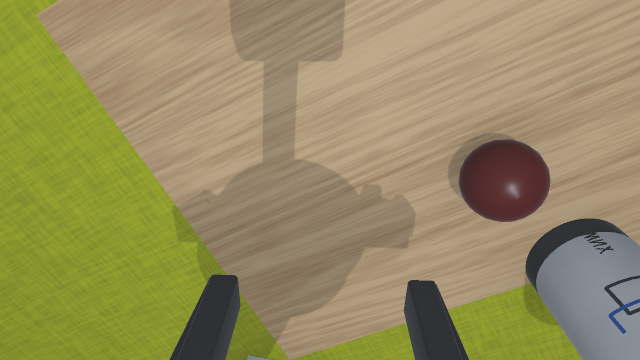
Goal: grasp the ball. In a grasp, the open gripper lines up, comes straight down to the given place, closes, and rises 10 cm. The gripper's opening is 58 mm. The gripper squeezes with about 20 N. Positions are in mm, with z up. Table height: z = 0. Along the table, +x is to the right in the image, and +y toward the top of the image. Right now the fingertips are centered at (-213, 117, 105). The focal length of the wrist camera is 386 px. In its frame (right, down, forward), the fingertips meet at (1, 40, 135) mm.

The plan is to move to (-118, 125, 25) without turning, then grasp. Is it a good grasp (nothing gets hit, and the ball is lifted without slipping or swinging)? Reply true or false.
true
